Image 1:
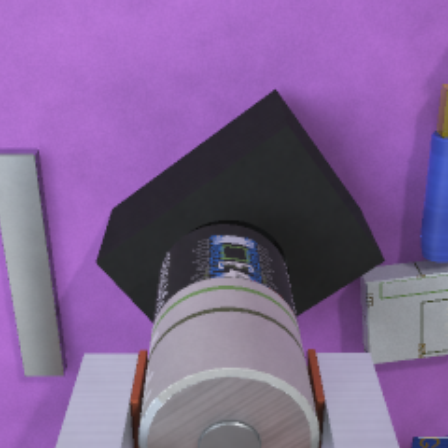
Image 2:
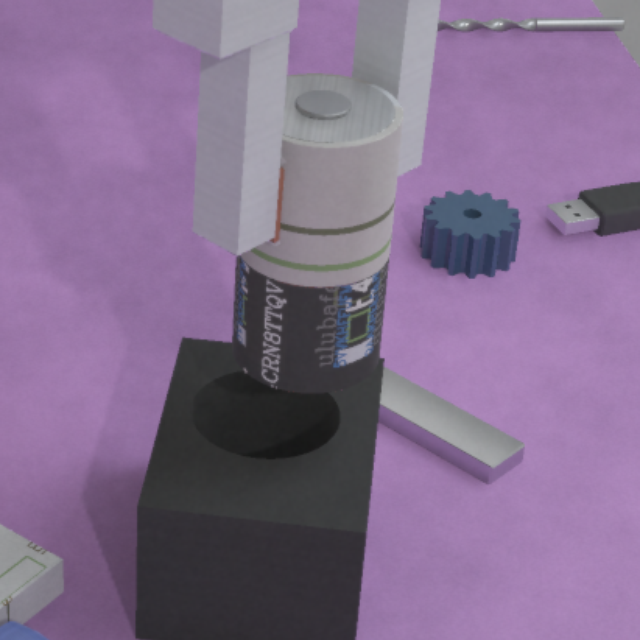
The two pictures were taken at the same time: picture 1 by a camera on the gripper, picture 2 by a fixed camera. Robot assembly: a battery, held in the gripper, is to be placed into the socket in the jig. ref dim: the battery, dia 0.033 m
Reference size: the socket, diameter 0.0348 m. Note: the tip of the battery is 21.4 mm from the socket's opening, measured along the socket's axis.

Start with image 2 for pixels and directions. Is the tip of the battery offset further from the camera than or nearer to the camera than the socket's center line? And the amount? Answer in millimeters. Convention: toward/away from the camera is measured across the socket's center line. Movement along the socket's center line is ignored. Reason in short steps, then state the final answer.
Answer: Image 2: tip at (305, 351), socket at (265, 412)
Image 1: tip at (223, 282), socket at (228, 275)
Let g be the gap along the axis, d the offset away from image 2's camera, and s the offset to the right in image 2
s ≈ 8.1 mm
In image 2 it looks 14.3 mm out along the axis: 0.8 g + 0.6 d - 0.01 s = 14.3
In image 1 it looks -1.2 mm across the axis (right is positive): -0.79 d - 0.61 s = -1.2
Solving: g = 21.5 mm, d = -4.7 mm
=> nearer, 4.7 mm
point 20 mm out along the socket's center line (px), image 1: (229, 311)
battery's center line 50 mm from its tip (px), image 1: (228, 405)
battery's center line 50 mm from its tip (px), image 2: (319, 154)
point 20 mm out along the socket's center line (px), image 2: (269, 341)
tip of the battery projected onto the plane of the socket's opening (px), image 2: (299, 427)
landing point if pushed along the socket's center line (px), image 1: (222, 246)
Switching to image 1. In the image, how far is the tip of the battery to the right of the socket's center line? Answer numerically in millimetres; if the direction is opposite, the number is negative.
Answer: -1.3
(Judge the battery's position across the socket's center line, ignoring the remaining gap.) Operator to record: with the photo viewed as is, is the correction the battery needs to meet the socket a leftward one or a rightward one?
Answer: Rightward
